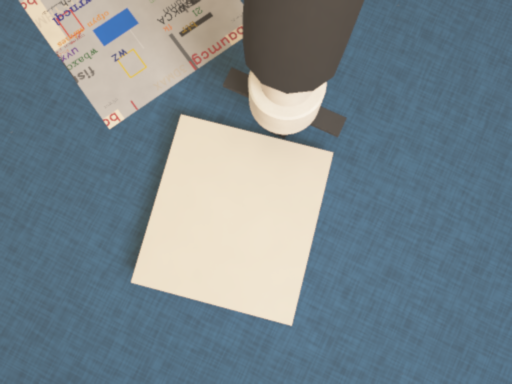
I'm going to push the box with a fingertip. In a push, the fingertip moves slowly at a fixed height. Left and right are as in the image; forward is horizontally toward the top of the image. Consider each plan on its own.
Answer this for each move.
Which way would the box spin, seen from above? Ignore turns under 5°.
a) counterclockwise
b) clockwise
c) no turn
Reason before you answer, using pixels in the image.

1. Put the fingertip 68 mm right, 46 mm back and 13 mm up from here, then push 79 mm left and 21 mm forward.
Center of mass: [235, 217]
Path: [344, 168] to [269, 149]
Looking along the push, its line passes 80 mm right of the center of mass.
Pushing on the right turns it counterclockwise.
Answer: a

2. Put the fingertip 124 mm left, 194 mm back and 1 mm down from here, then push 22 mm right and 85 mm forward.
Center of mass: [235, 217]
Path: [162, 311] to [185, 229]
Looking along the push, its line passes 49 mm left of the center of mass.
Pushing on the left turns it clockwise.
Answer: b

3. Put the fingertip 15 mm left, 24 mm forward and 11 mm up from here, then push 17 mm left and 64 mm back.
Center of mass: [235, 217]
Path: [266, 106] to [251, 163]
Looking along the push, its line passes 1 mm left of the center of mass.
That leaves almost no lever to turn it.
Answer: c

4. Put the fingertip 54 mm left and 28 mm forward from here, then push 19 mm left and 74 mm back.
Center of mass: [235, 217]
Path: [230, 106] to [212, 171]
Looking along the push, its line passes 38 mm right of the center of mass.
Pushing on the right turns it counterclockwise.
Answer: a

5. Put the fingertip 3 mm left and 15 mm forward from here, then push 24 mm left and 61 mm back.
Center of mass: [235, 217]
Path: [277, 117] to [255, 170]
Looking along the push, its line passes 1 mm left of the center of mass.
That leaves almost no lever to turn it.
Answer: c

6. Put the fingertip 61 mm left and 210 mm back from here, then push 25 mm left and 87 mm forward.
Center of mass: [235, 217]
Path: [221, 327] to [199, 242]
Looking along the push, its line passes 44 mm left of the center of mass.
Pushing on the left turns it clockwise.
Answer: b

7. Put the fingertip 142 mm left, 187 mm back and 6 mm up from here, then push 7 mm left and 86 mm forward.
Center of mass: [235, 217]
Path: [143, 304] to [139, 221]
Looking along the push, its line passes 101 mm left of the center of mass.
Pushing on the left turns it clockwise.
Answer: b

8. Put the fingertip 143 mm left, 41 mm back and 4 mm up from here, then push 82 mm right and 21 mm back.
Center of mass: [235, 217]
Path: [148, 166] to [224, 185]
Looking along the push, its line passes 31 mm left of the center of mass.
Pushing on the left turns it clockwise.
Answer: b
